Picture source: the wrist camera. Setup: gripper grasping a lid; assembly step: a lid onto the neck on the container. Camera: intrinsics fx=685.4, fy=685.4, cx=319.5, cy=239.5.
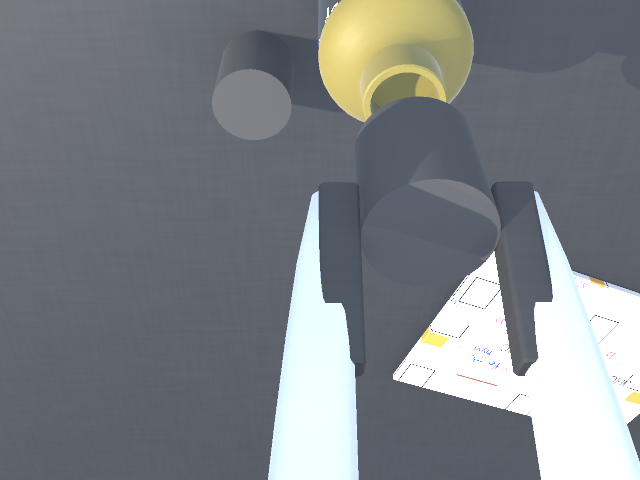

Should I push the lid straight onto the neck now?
Yes. It's lined up and straight, so guide it straight on.

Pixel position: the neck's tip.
[404, 104]

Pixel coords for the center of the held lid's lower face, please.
[413, 148]

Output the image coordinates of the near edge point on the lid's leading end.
[403, 97]

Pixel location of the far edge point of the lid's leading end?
[422, 194]

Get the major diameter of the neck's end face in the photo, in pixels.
82 px

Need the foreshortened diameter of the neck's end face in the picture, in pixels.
71 px

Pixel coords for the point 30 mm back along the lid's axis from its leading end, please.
[429, 232]

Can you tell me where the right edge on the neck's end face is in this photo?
[445, 95]

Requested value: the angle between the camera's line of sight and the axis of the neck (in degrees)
29°

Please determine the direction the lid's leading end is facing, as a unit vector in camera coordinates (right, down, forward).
[0.00, -0.64, 0.77]

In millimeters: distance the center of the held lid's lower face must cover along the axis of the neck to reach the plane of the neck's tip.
20.9 mm

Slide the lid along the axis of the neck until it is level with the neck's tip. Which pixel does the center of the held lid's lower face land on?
[404, 103]
